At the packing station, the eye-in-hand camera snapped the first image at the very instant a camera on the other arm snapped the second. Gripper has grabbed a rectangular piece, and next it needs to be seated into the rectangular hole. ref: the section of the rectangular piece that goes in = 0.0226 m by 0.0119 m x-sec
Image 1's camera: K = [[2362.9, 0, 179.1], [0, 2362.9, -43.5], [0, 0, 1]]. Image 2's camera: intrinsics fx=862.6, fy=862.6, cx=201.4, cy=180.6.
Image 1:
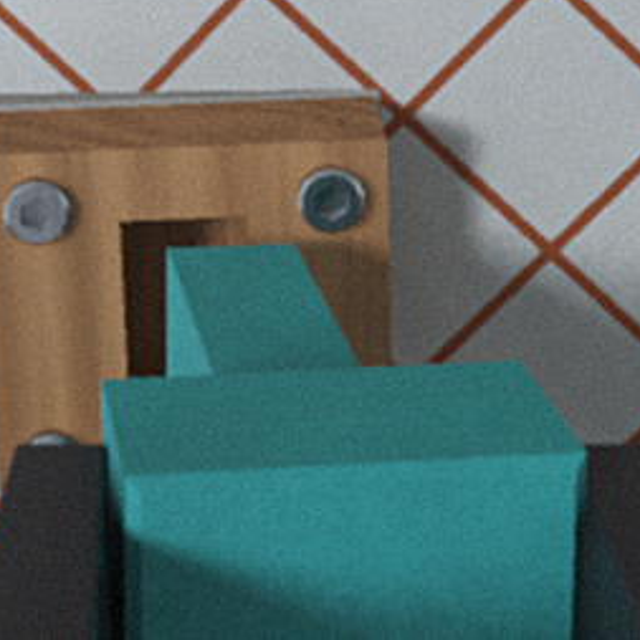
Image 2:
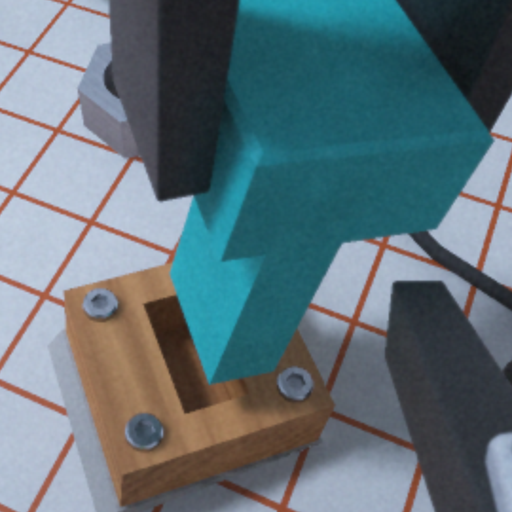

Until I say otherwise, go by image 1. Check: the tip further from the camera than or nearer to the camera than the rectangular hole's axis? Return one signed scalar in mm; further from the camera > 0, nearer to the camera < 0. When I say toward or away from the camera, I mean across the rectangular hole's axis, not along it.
0
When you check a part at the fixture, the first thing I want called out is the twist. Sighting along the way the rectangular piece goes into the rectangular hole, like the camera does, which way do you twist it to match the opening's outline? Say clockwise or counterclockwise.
counterclockwise
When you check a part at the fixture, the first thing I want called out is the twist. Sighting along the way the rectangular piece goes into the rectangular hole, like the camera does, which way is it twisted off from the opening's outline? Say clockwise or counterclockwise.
clockwise
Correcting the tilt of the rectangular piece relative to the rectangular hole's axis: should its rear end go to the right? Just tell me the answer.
no
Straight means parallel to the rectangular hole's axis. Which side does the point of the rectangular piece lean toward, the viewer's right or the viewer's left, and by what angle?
The viewer's left, 7°
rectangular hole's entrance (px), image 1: (187, 331)
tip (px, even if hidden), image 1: (229, 358)
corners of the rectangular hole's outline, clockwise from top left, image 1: (119, 221), (246, 216), (254, 440), (130, 445)
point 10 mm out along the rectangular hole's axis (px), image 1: (188, 371)
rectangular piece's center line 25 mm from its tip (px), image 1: (271, 467)
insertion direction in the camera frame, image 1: [0.00, -0.21, 0.98]
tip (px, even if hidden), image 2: (219, 323)
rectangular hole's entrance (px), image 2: (194, 347)
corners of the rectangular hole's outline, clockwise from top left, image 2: (142, 303), (203, 287), (249, 393), (184, 414)
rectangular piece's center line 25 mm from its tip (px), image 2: (254, 236)
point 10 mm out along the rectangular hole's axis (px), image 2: (199, 319)
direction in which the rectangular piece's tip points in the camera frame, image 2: [-0.21, 0.66, 0.73]
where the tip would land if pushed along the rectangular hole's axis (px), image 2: (215, 342)
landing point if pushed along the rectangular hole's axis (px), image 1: (227, 332)
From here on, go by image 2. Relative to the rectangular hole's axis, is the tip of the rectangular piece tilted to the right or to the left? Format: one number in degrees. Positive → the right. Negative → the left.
-6
